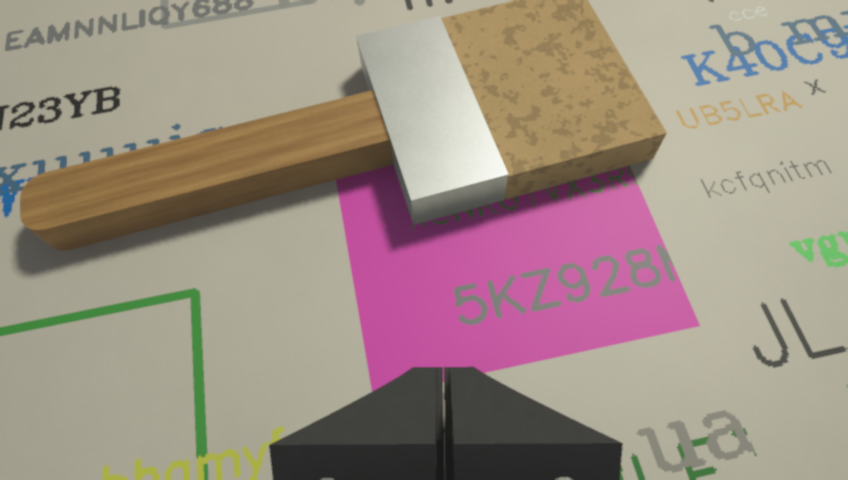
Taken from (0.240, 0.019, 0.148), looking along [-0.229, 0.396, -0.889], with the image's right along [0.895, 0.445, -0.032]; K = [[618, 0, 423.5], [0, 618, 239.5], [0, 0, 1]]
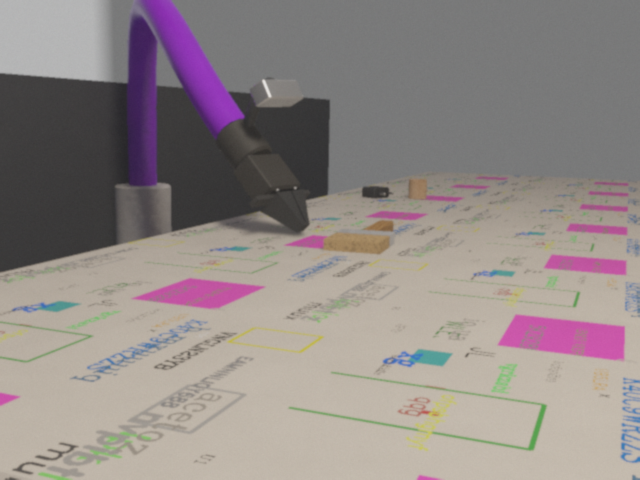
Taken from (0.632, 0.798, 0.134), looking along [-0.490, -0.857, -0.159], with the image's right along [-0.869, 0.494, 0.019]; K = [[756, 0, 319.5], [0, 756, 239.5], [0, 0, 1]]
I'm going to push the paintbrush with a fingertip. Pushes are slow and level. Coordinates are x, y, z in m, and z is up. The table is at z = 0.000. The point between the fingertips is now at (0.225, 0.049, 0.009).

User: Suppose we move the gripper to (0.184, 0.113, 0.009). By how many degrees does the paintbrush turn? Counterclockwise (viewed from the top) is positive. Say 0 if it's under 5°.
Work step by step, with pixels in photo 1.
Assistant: The push goes from (443, 391) to (410, 121).
In photo 1, it goes mostly up.
The center of mass is at (406, 121). Projected to the push's height, it's at (405, 115).
The push's line passes through the center of mass.
Pushing up, through the center of mass, slides it with almost no turn.
Answer: 0
